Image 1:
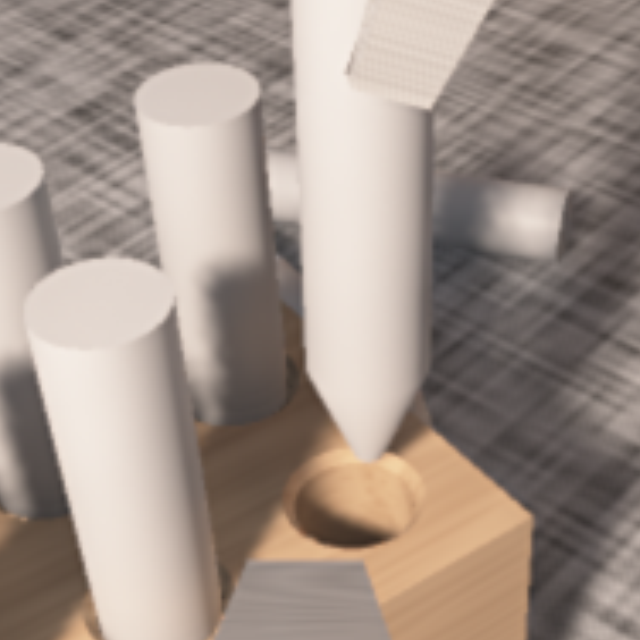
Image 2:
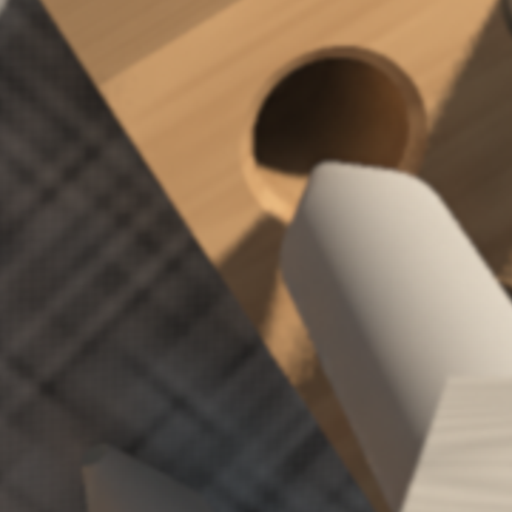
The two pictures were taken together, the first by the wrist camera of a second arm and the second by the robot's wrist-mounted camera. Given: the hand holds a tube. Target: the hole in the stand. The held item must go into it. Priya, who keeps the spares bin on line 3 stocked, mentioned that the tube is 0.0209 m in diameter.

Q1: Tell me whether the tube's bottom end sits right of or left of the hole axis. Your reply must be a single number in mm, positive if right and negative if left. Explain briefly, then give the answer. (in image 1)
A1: Tip at [369, 453], hole at [353, 496]
Gap along the axis ≈ 7.4 mm
Pushed straight in, it lands at [370, 483]
Its miss has a component of 17.5 px right
Scale that way ≈ 5.58 px/mm
Offset = 17.5 / 5.58 = 3.1 mm
Final answer: 3.1
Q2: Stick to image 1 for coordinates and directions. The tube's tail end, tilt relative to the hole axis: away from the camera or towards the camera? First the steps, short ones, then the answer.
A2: If it were straight, the tube would be seen about 47° from end-on
It's seen about 54° from end-on
Its tail end leans 54 - 47 = 7° away from the camera, so its tip points towards the camera
Final answer: away
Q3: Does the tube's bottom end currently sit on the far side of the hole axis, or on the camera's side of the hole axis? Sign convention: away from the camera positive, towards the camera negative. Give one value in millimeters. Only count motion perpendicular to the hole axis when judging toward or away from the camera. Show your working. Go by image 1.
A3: Image 1: tip at [369, 453], hole at [353, 496]
Image 2: tip at [327, 181], hole at [336, 139]
Let g be the gap along the axis, d the offset away from image 1's camera, and s the offset to the right in image 1
s ≈ 3.1 mm
In image 1 it looks 7.5 mm out along the axis: 0.71 g + 0.71 d - 0.01 s = 7.5
In image 2 it looks -4.5 mm across the axis (right is positive): -0.73 d - 0.69 s = -4.5
Solving: g = 7.4 mm, d = 3.2 mm
Final answer: 3.2
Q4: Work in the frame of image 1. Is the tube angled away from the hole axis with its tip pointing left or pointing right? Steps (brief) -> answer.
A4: Tip at [369, 453]
50 mm back along its center line: [366, 195]
If it were straight, that would be at [357, 215]
The difference has a component of 9.7 px right
At about 6.46 px/mm, that's 9.7 / 6.46 = 1.5 mm
Its tail end leans asin(1.5 / 50) = 2° that way, so its tip points left
Final answer: left
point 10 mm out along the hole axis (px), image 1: [351, 456]
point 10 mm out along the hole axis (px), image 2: [359, 163]
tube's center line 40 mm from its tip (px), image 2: [419, 341]
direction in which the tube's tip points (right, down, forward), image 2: [-0.36, -0.40, 0.84]
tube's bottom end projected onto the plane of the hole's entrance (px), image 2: [311, 163]
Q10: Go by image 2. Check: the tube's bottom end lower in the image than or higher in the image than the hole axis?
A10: lower
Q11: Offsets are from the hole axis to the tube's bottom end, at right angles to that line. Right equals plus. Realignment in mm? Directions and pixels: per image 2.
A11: 3.5 mm
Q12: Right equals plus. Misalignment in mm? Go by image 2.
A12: -3.5 mm
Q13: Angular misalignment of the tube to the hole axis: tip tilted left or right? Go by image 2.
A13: right
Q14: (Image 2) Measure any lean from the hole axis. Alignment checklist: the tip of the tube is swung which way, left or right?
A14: right
